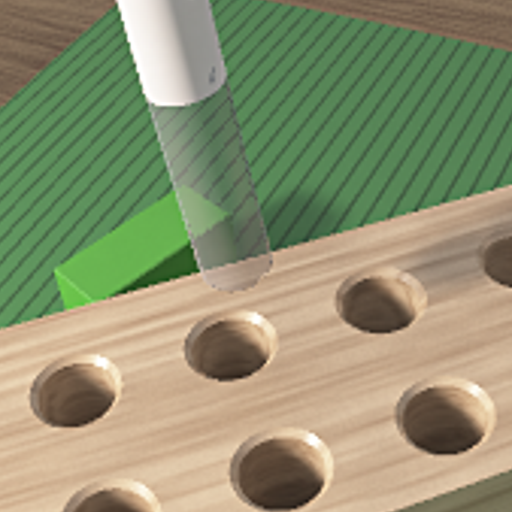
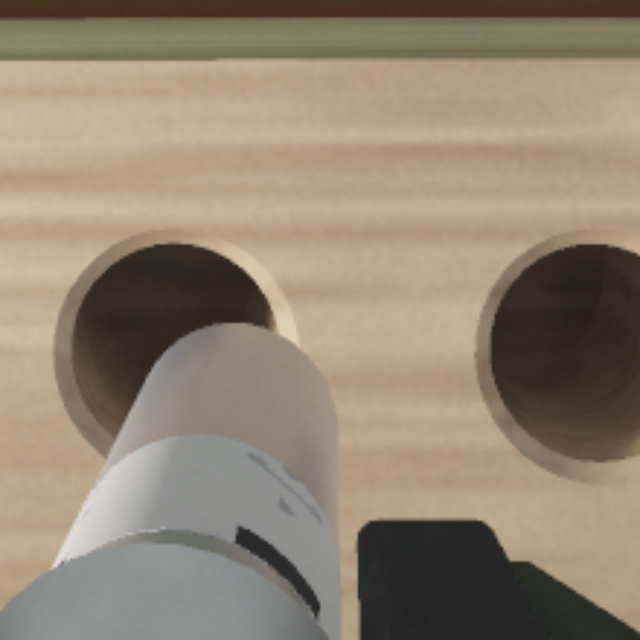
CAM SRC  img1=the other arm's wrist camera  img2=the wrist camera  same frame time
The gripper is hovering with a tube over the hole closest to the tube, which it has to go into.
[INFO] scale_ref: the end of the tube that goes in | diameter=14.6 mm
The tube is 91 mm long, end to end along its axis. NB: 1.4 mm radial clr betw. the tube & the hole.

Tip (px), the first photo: x=237, y=268
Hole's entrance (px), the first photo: x=230, y=344
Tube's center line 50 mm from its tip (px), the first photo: x=178, y=57
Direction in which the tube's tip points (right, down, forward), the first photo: [0.12, 0.73, 0.67]
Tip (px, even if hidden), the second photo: x=237, y=425
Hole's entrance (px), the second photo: x=176, y=354
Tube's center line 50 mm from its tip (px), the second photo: x=197, y=603
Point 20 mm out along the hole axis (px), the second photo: x=182, y=413
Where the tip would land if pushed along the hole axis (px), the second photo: x=224, y=359
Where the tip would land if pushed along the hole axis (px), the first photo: x=248, y=340

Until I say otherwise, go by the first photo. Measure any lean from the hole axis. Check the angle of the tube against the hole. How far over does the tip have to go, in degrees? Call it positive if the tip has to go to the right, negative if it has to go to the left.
-6°

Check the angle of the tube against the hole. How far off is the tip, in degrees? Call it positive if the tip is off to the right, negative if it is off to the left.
+6°

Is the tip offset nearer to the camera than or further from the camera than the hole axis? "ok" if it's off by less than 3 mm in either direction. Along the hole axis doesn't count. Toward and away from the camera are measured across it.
ok

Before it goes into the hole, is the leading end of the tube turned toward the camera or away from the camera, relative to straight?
toward

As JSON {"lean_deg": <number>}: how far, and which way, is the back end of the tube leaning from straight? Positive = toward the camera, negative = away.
{"lean_deg": -3}
